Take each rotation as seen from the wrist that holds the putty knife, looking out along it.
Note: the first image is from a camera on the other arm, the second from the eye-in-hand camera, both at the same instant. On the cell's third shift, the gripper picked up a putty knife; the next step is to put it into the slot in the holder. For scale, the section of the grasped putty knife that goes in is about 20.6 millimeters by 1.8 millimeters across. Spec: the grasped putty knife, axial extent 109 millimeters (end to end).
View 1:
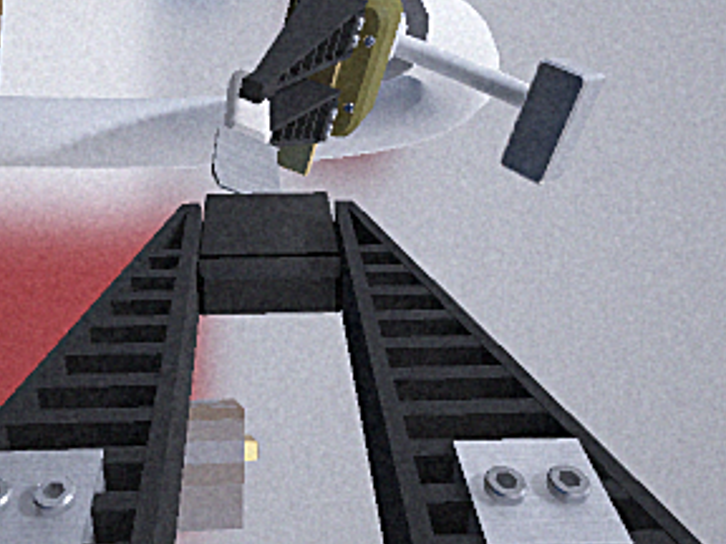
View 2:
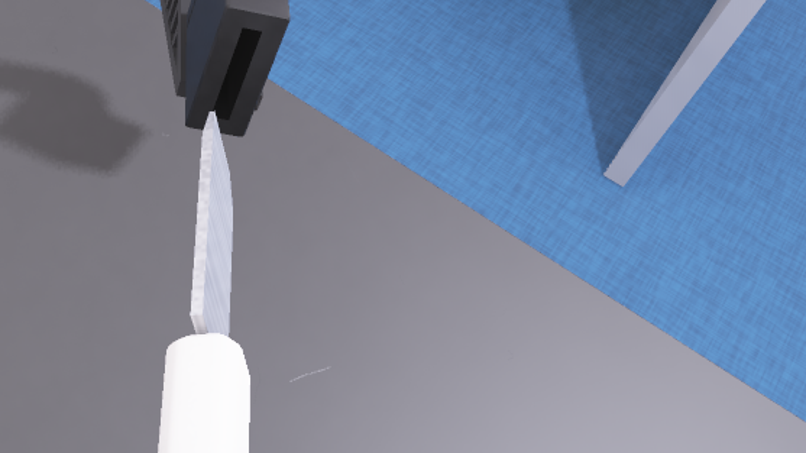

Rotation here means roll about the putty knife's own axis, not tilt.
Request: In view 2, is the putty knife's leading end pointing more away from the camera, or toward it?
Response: away

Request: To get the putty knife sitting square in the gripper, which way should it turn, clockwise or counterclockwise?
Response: clockwise

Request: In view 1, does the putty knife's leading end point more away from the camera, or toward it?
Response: toward
